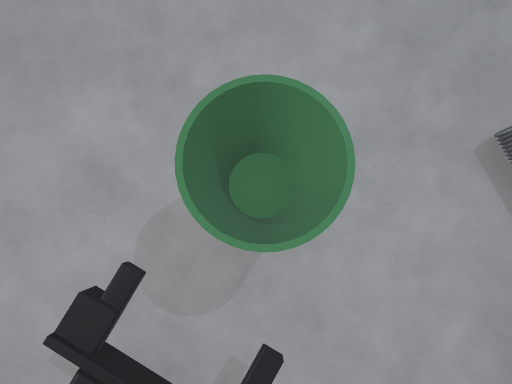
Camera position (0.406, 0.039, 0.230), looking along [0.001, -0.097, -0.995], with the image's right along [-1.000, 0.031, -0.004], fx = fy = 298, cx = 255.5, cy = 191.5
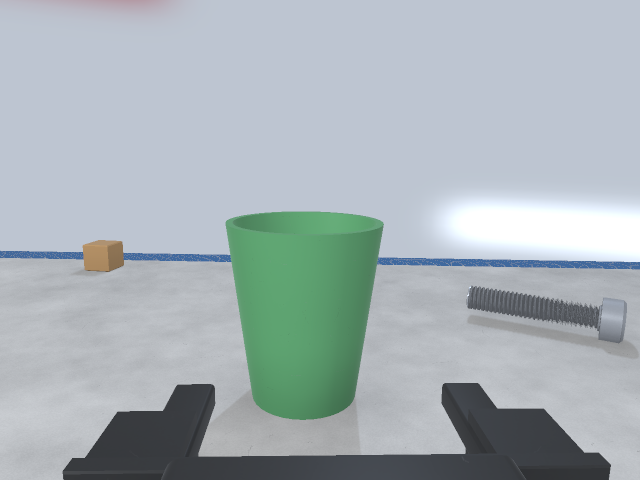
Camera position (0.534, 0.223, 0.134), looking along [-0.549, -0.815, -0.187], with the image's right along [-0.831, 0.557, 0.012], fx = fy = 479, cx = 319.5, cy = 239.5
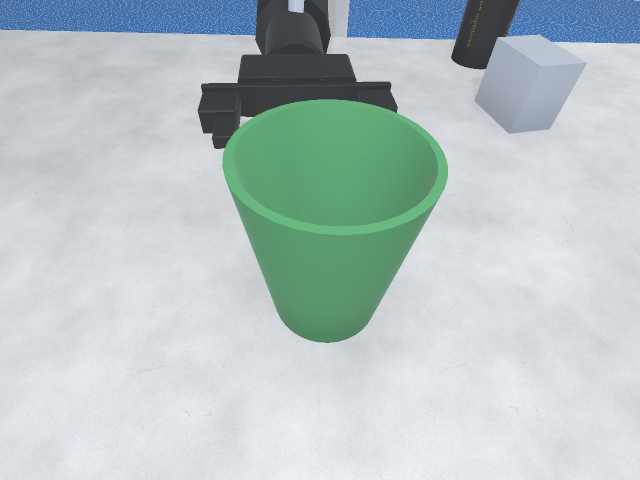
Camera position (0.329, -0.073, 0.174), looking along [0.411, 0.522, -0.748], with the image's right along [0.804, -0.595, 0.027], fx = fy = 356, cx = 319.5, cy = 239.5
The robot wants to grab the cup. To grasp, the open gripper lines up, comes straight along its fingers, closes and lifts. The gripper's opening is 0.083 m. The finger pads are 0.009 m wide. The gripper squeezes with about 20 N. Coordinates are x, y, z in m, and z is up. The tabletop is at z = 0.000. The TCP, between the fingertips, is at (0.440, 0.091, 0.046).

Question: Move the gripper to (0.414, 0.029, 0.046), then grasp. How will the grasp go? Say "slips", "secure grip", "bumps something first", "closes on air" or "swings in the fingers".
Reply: slips

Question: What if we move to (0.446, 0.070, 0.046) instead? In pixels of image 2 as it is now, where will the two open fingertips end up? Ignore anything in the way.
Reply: (181, 376) and (392, 375)

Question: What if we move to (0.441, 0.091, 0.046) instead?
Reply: (213, 395) and (440, 394)

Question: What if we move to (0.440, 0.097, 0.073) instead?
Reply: (220, 330) and (460, 329)
